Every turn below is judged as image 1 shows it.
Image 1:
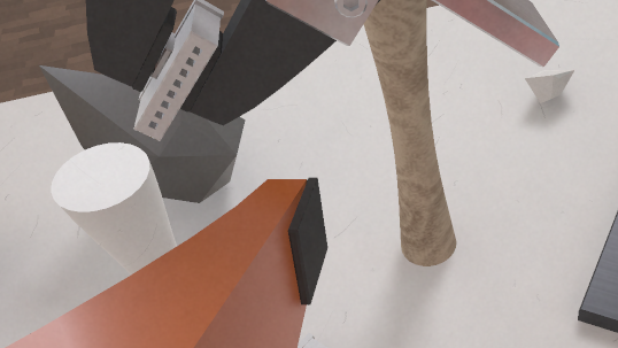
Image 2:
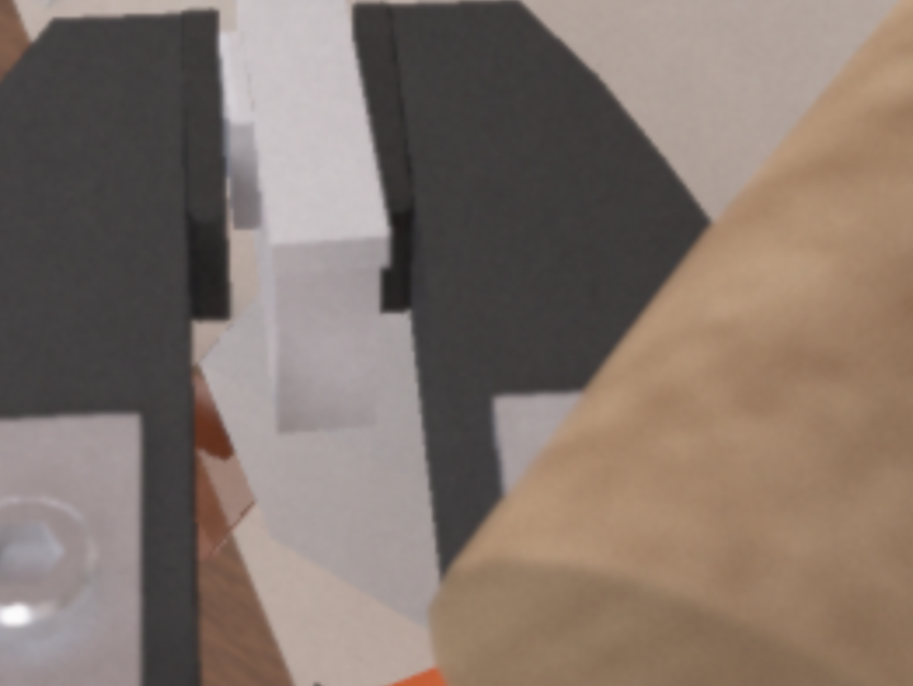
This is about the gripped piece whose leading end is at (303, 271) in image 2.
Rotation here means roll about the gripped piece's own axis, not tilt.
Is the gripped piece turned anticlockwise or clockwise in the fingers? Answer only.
Clockwise
